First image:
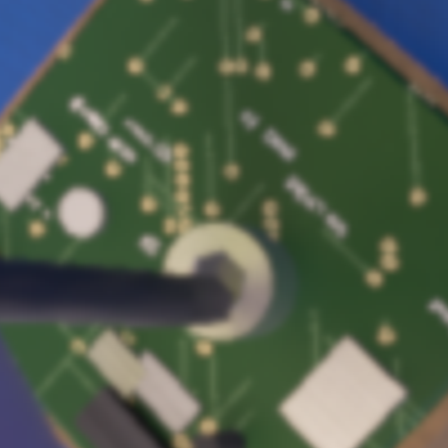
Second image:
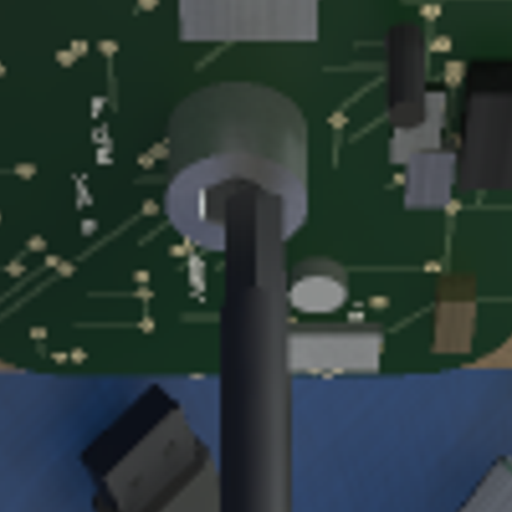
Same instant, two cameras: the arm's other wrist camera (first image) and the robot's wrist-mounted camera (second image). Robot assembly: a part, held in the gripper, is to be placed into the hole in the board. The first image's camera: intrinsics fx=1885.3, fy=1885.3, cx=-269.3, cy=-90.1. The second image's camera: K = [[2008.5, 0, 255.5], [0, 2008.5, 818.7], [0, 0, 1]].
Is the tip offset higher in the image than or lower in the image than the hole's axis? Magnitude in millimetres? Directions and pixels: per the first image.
lower, 2.1 mm
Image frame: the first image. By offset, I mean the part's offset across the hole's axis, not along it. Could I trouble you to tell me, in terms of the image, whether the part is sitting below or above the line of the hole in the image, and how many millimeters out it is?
Below, 2.1 mm
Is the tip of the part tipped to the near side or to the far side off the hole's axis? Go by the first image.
near side
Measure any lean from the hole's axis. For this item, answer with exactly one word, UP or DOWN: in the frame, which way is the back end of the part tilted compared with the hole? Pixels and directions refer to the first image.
UP
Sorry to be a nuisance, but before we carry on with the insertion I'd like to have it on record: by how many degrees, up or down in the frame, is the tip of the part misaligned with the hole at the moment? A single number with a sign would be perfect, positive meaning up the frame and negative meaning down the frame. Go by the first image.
-2°
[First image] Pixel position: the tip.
(212, 302)
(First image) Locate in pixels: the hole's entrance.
(216, 281)
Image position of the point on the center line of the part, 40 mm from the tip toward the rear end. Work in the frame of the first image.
(17, 290)
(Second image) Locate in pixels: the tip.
(255, 205)
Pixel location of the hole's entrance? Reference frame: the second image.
(236, 205)
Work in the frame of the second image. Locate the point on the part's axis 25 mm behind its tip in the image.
(255, 474)
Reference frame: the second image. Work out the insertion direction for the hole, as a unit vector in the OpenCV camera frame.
[0.00, -0.91, 0.42]
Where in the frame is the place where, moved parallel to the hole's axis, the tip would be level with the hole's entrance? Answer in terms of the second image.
(255, 192)
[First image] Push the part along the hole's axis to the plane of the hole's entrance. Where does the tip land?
(217, 302)
